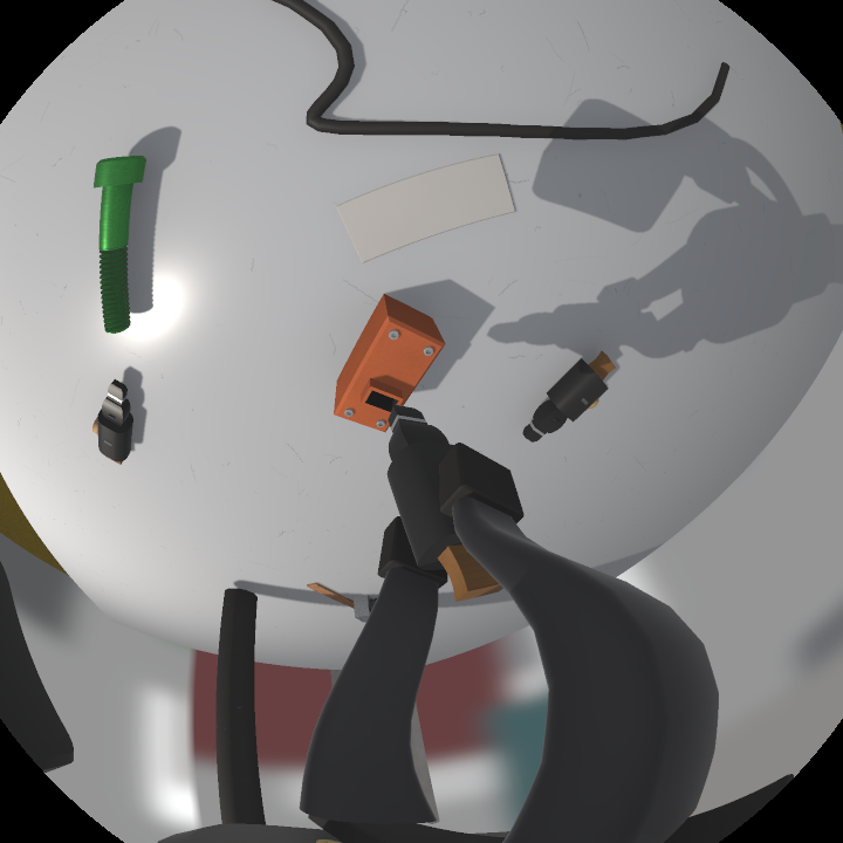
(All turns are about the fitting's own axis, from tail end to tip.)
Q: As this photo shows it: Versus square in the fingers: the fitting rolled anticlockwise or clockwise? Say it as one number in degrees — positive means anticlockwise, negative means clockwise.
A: 7.9

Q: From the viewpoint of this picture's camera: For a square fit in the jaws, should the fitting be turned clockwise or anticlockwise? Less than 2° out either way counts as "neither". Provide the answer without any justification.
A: clockwise
